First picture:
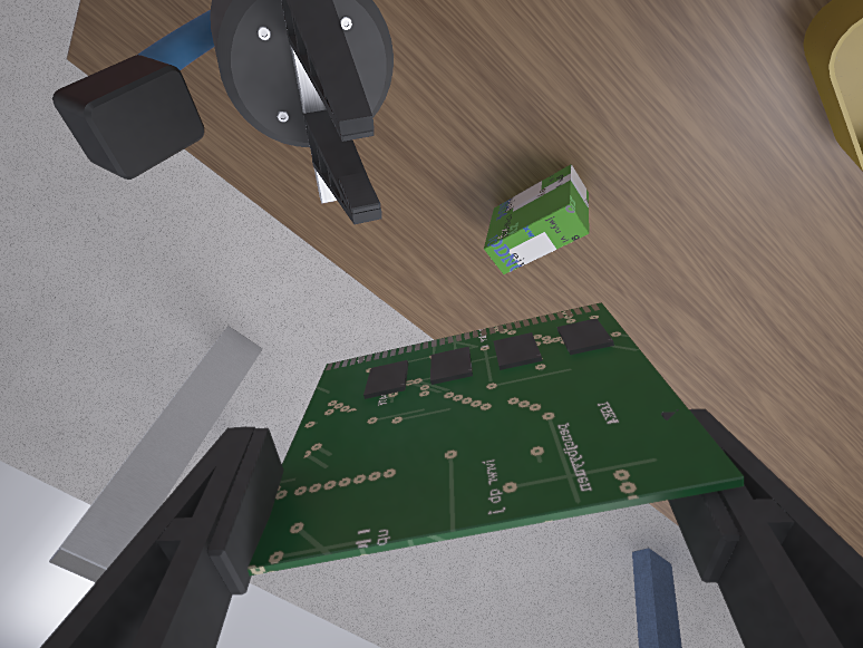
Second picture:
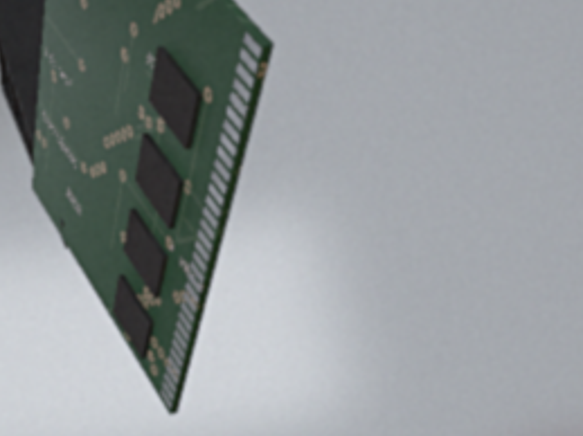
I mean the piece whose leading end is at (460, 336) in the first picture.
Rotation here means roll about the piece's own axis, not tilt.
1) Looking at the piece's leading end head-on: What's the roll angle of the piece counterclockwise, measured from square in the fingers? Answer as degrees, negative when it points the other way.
-11
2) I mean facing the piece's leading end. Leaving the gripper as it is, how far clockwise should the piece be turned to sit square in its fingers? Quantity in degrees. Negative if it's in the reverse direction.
-11
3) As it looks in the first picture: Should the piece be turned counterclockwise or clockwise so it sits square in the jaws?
clockwise
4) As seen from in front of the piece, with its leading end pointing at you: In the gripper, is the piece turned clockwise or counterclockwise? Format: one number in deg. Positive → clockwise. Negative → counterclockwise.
11
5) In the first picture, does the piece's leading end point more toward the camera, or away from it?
away
